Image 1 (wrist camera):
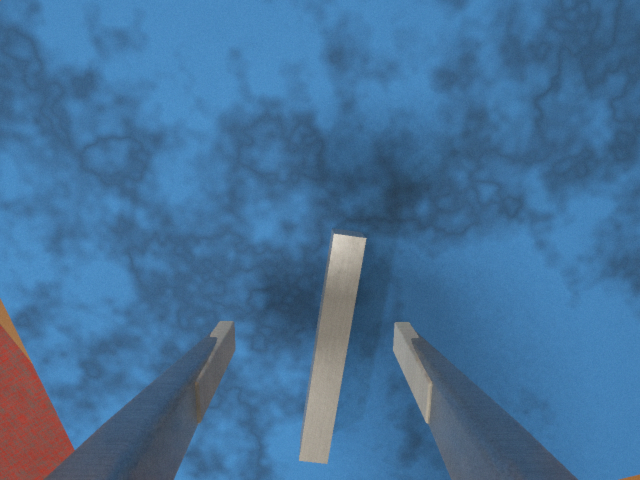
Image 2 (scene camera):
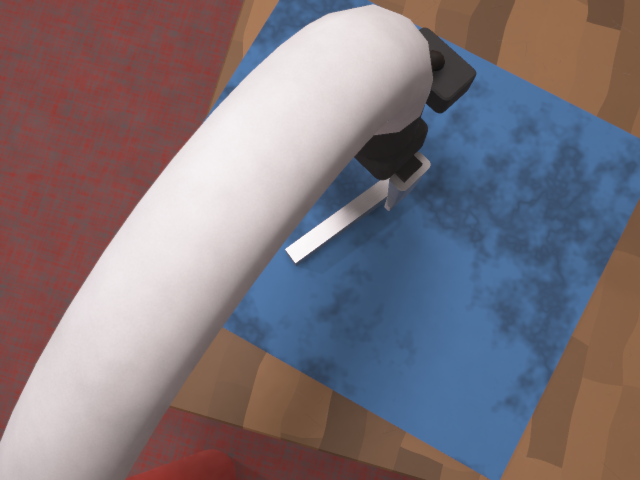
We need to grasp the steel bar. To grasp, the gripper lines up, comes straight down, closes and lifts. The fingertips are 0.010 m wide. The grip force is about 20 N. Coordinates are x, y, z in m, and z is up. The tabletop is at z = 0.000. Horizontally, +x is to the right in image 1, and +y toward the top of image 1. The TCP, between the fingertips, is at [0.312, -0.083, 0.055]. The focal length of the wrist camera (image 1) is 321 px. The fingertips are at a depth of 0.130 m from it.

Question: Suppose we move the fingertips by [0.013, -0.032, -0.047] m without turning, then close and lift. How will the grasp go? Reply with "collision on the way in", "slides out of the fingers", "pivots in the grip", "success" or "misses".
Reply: success

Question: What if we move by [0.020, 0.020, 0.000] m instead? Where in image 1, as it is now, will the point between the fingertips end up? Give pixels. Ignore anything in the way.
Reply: [364, 287]

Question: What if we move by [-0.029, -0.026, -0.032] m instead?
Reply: [259, 354]

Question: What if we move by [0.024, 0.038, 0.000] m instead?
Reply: [376, 244]

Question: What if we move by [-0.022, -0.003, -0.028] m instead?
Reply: [270, 314]
